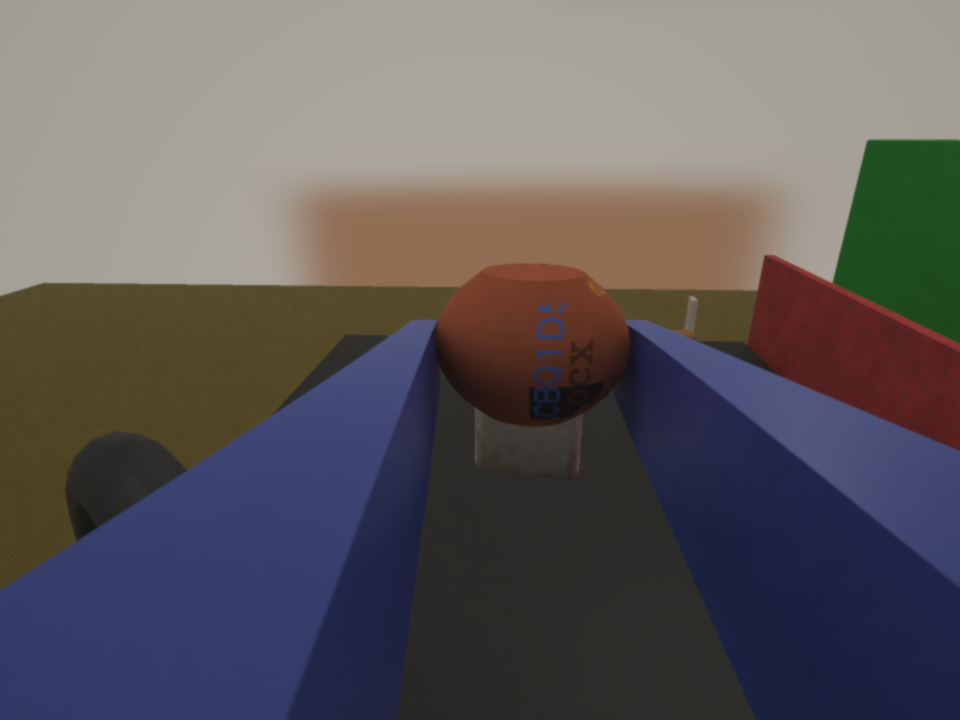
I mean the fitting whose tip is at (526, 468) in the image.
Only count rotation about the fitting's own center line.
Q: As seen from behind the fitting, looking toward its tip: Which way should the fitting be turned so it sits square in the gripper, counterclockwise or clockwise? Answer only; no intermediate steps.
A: Counterclockwise
